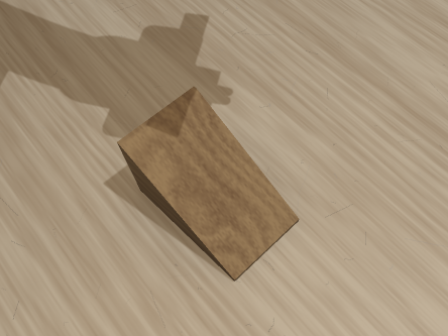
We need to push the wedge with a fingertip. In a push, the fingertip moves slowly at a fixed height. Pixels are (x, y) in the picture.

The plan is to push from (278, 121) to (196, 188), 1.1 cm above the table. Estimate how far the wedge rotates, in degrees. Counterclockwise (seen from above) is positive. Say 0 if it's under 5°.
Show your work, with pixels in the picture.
In the picture, it goes mostly left.
The center of mass is at (201, 178). Projected to the push's height, it's at (202, 183).
The push's line passes through the center of mass.
Pushing left, through the center of mass, slides it with almost no turn.
Answer: 0
